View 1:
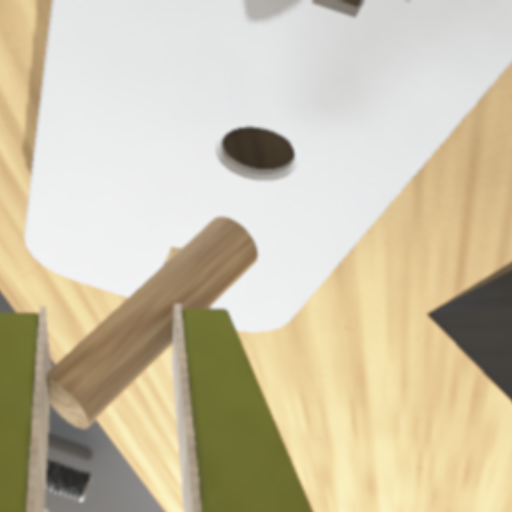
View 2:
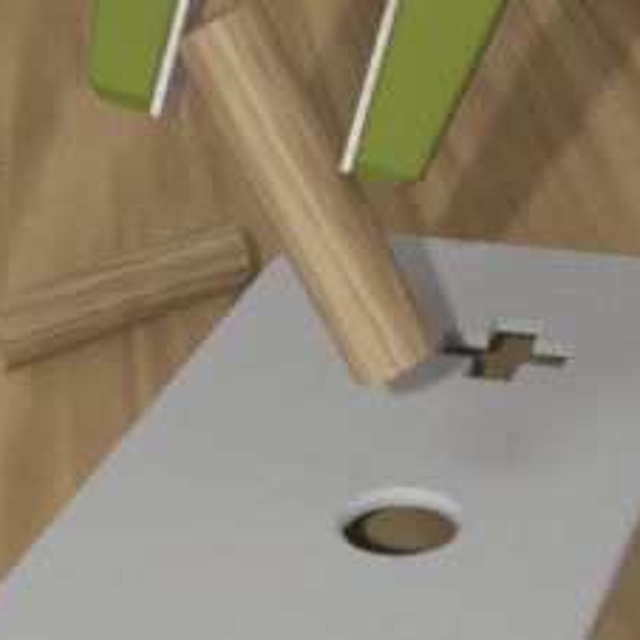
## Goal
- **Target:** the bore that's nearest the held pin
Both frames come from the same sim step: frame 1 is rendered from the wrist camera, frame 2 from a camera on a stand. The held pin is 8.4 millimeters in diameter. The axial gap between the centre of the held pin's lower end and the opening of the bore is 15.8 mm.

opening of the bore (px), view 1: (256, 154)
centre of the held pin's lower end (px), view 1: (233, 241)
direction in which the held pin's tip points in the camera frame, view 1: [0.68, -0.66, 0.33]
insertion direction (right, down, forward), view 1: [0.27, -0.91, 0.31]
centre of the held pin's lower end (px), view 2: (396, 362)
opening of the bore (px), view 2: (400, 520)
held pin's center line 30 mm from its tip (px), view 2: (236, 59)
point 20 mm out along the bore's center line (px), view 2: (393, 328)
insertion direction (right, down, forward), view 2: [0.06, 0.81, 0.58]
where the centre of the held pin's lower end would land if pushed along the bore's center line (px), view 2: (402, 512)
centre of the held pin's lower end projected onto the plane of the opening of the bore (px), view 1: (257, 148)
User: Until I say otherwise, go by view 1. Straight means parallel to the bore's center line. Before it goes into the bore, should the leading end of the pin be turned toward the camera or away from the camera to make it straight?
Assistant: toward
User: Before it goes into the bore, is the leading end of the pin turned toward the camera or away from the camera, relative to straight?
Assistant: away
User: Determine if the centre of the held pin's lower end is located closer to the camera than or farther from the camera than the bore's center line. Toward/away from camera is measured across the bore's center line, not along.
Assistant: closer
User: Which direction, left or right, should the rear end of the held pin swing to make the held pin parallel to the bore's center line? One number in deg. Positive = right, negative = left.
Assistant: 27
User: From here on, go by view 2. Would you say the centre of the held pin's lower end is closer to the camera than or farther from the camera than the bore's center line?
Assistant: farther
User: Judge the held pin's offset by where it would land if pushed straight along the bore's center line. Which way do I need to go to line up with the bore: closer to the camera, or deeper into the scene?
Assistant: Closer to the camera.
